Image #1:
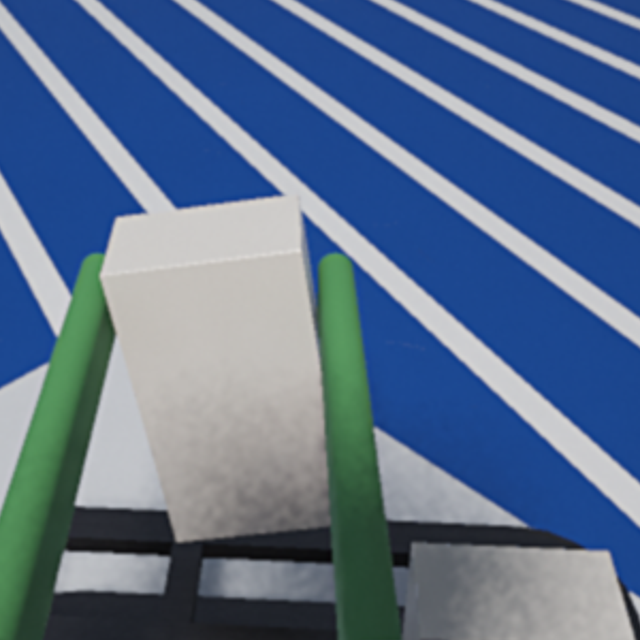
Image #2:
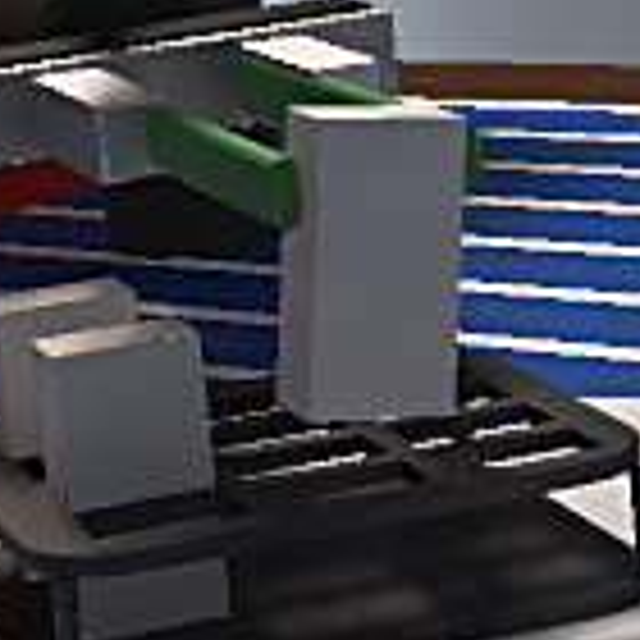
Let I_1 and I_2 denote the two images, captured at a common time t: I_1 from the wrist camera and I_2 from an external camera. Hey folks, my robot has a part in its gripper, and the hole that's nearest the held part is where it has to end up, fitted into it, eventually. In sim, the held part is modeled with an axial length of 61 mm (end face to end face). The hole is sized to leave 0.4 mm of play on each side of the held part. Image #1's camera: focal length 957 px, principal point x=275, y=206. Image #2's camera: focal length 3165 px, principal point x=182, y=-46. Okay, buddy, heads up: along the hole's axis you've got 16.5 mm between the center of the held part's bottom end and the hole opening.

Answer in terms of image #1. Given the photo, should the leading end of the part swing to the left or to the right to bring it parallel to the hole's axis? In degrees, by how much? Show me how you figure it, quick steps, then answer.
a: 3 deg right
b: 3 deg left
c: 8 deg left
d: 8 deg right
Leading end at x=261, y=497
50 mm back along its center line: x=215, y=288
If it were straight, that would be at x=258, y=288
The difference has a component of 43.0 px to the left
At about 5.93 px/mm, that's 43.0 / 5.93 = 7.3 mm
Its tail end leans asin(7.3 / 50) = 8° that way, so its leading end points to the right
So: c
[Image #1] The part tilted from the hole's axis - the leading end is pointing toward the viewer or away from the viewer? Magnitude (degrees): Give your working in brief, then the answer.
If it were straight, the part would be seen about 42° from end-on
It's seen about 44° from end-on
Its tail end leans 44 - 42 = 2° away from the viewer, so its leading end points toward the viewer
So: Toward, 2 deg
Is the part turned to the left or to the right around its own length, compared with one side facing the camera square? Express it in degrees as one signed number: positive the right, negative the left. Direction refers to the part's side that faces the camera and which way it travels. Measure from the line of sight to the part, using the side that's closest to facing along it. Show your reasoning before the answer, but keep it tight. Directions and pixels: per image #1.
Across its leading end, its midline runs from x=181, y=506 to x=342, y=489
Square to the camera, that would run from x=181, y=517 to x=340, y=478
So it's rolled about 10° to the left
So: -10
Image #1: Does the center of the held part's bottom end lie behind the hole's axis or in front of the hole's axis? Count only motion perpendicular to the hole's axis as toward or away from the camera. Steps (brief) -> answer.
Image #1: leading end at x=261, y=497, hole at x=278, y=585
Image #2: leading end at x=364, y=409, hole at x=343, y=483
Let g be the gap along the axis, d the offset away from image #1's camera, and s the offset to the right in image #1
s ≈ -3.3 mm
In image #1 it looks 15.9 mm out along the axis: 0.61 g + 0.79 d + 0.01 s = 15.9
In image #2 it looks 14.3 mm out along the axis: 0.96 g - 0.26 d - 0.1 s = 14.3
Solving: g = 16.6 mm, d = 7.4 mm
So: Behind
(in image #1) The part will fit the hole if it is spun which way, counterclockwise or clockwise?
clockwise
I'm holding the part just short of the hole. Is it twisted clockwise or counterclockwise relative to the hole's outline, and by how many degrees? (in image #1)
Counterclockwise, 3 degrees.
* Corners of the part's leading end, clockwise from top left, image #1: x=184, y=472, x=339, y=455, x=345, y=525, x=177, y=542
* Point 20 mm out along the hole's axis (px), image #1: x=278, y=514
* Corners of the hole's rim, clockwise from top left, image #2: x=255, y=487, x=401, y=459, x=433, y=479, x=283, y=508
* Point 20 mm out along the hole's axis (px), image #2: x=333, y=389
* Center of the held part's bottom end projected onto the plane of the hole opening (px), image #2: x=372, y=488
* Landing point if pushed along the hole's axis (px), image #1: x=262, y=554
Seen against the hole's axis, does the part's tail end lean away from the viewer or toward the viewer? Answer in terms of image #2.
Away
